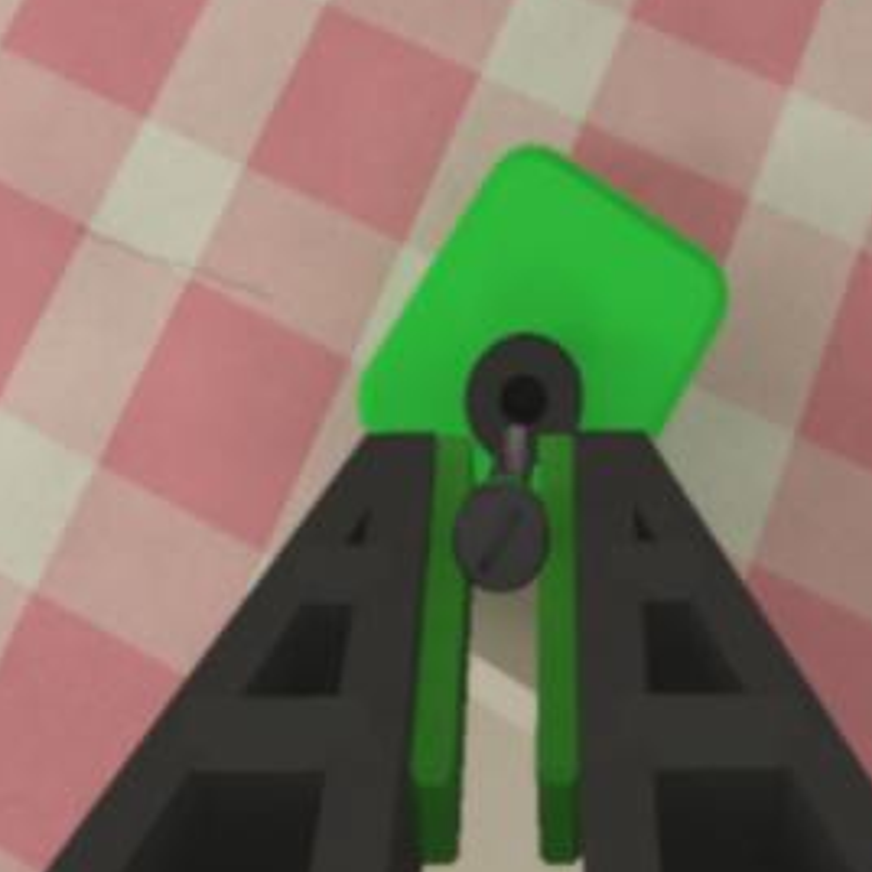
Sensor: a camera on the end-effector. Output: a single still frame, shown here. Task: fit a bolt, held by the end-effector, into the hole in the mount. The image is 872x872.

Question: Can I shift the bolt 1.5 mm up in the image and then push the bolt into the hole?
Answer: Not yet. Tilt the bolt's back end 5.0 degrees up in the image, pivoting on its tip. Then make that move, and guide it straight in.
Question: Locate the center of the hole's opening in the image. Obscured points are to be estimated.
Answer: [523, 400]
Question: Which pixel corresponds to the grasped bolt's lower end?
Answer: [515, 446]
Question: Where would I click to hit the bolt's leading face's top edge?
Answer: [515, 425]
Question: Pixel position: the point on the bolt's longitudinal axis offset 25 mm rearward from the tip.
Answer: [500, 537]
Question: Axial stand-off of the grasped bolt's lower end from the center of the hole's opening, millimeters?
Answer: Unclear from nearly end-on: about 15 to 30 mm. A look from the side would help.
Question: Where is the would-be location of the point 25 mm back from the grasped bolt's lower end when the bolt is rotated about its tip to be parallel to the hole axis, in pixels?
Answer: [497, 494]
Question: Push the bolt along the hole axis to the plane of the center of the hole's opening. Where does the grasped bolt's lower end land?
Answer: [525, 419]
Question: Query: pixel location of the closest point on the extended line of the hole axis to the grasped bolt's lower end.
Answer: [513, 423]
